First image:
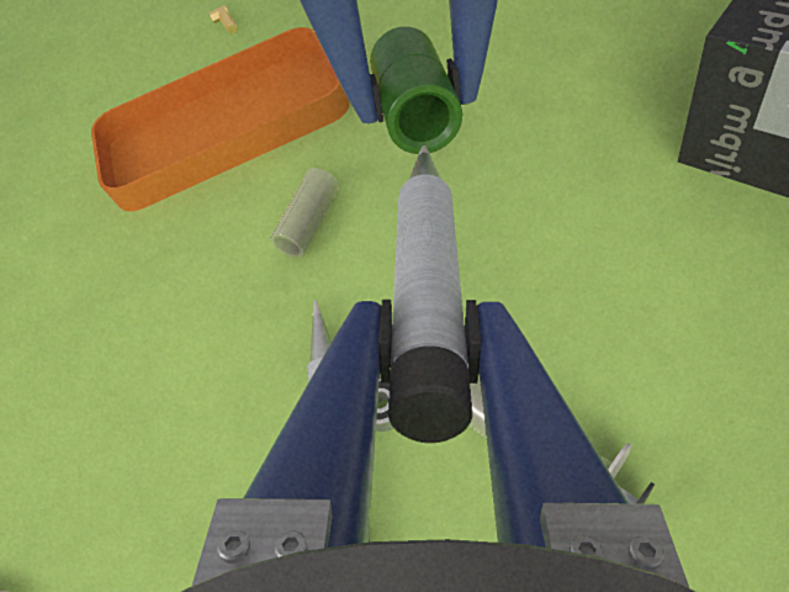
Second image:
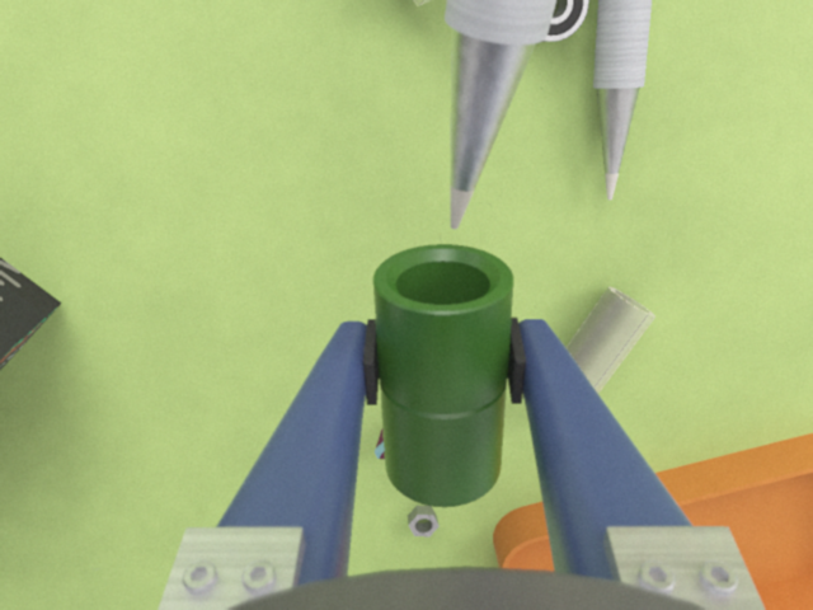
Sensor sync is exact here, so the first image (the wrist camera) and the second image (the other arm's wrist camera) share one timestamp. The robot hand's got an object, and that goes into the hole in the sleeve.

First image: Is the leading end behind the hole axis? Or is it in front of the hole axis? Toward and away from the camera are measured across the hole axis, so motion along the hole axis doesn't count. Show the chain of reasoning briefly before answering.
The first image: leading end at (424, 147), hole at (425, 121)
The second image: leading end at (454, 226), hole at (442, 274)
Let g be the gap along the axis, d the offset away from the first image's camera, and s the offset to the right in the first image
s ≈ -3.7 mm
In the first image it looks 8.8 mm out along the axis: 0.52 g + 0.85 d + 0.01 s = 8.8
In the second image it looks 10.1 mm out along the axis: 0.87 g + 0.48 d - 0.11 s = 10.1
Solving: g = 8.2 mm, d = 5.4 mm
Final answer: behind
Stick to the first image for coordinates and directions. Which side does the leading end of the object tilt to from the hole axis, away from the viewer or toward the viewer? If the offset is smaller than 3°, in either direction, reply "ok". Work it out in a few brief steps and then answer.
If it were straight, the object would be seen about 33° from end-on
It's seen about 23° from end-on
Its tail end leans 33 - 23 = 10° toward the viewer, so its leading end points away from the viewer
Final answer: away
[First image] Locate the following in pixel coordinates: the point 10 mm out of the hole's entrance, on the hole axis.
(430, 134)
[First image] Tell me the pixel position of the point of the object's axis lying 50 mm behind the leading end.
(425, 211)
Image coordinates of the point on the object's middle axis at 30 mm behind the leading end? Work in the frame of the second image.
(482, 90)
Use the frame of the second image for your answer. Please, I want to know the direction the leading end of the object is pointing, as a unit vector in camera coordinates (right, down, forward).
[-0.12, 0.74, 0.66]
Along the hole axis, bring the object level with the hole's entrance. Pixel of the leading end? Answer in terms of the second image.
(453, 261)
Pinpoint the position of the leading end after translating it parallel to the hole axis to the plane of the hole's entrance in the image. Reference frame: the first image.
(420, 136)
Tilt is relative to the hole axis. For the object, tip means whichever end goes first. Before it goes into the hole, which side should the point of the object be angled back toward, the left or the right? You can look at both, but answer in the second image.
It should be angled back toward the right.
